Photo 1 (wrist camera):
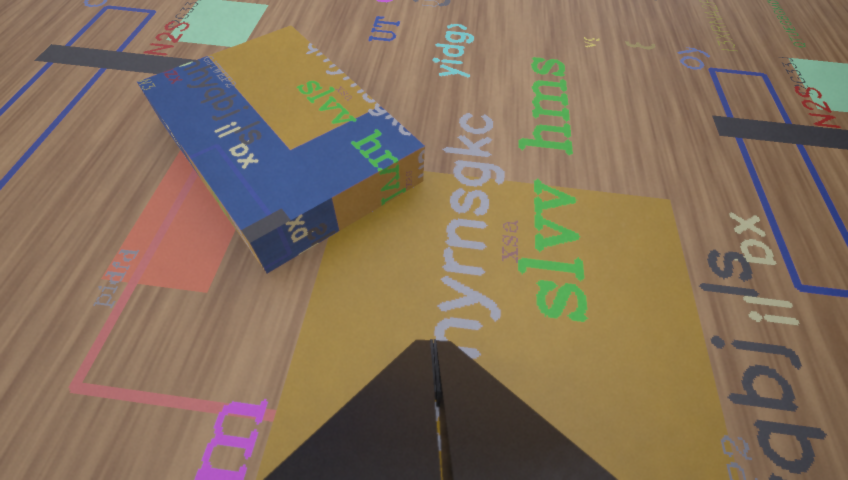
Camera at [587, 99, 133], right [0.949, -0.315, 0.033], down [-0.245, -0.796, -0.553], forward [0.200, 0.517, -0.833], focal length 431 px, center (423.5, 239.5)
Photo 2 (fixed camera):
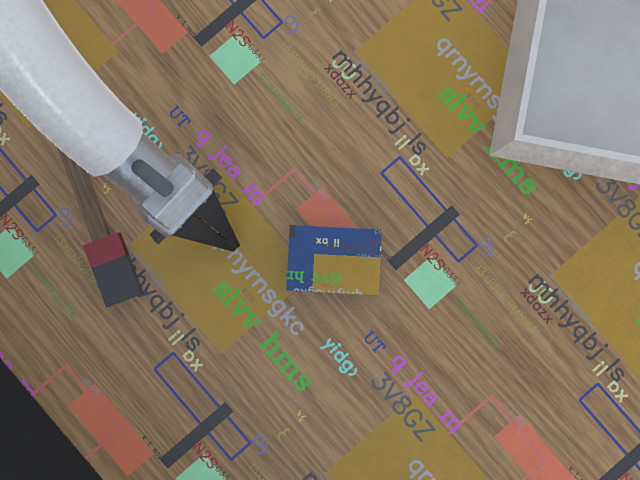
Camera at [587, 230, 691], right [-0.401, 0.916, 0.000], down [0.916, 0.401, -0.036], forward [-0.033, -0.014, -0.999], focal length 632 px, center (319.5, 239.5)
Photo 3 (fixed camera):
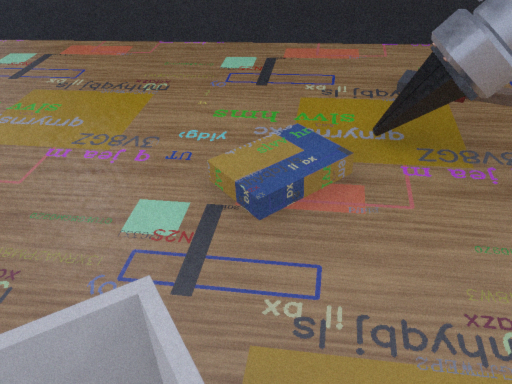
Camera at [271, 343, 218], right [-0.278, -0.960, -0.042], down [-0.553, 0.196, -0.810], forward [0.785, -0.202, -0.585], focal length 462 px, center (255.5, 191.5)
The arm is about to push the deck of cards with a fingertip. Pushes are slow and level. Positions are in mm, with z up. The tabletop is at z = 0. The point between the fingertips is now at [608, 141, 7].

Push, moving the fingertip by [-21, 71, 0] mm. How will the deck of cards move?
It slides along with almost no turn.

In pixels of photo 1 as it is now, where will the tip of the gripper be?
[320, 188]

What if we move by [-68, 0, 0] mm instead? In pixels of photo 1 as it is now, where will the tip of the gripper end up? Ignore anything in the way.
[196, 418]
